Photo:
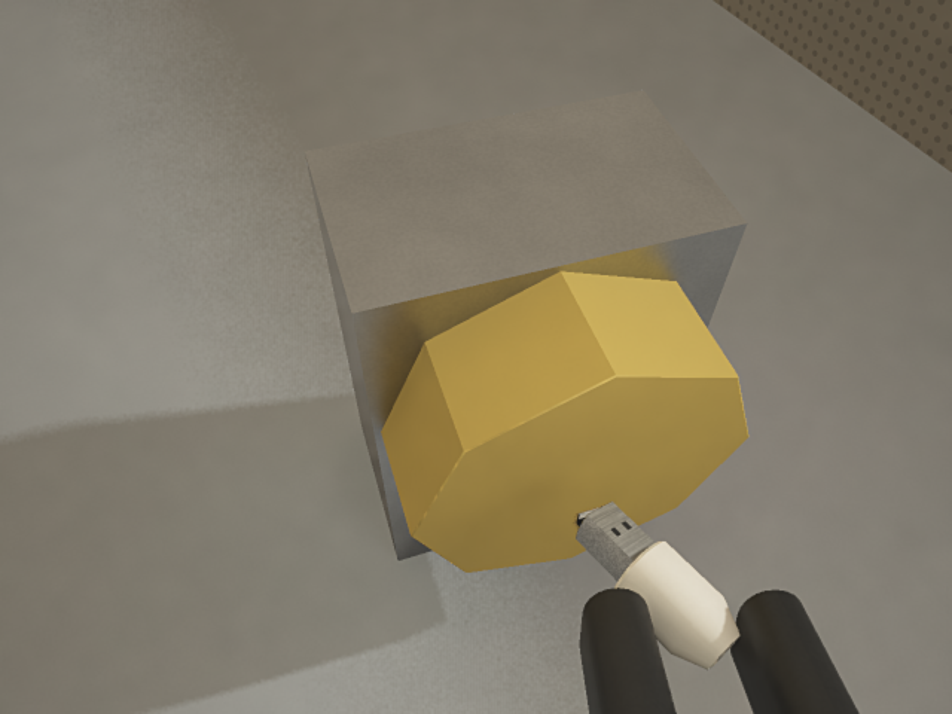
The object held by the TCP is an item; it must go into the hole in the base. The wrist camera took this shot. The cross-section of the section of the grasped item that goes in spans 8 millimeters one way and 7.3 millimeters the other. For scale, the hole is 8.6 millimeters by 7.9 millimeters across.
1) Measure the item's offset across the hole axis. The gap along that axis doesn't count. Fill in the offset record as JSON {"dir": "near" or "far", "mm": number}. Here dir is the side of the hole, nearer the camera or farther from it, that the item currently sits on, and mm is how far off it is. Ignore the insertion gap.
{"dir": "near", "mm": 32.3}
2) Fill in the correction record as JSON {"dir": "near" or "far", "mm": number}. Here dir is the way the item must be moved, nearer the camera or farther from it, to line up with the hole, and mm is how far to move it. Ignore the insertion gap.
{"dir": "far", "mm": 32.3}
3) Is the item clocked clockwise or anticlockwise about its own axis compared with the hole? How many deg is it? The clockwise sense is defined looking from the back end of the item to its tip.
clockwise, 26°
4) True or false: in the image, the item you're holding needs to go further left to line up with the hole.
False
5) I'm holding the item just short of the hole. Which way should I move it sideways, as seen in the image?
Right.
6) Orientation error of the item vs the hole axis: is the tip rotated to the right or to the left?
left
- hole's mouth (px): (593, 516)
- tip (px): (591, 520)
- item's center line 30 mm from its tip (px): (715, 643)
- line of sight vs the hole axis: 69°
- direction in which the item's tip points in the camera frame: [-0.64, -0.60, 0.48]
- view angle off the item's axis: 75°
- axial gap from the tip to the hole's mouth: 13.3 mm
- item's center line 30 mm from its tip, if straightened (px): (661, 677)
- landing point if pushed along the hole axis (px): (565, 461)
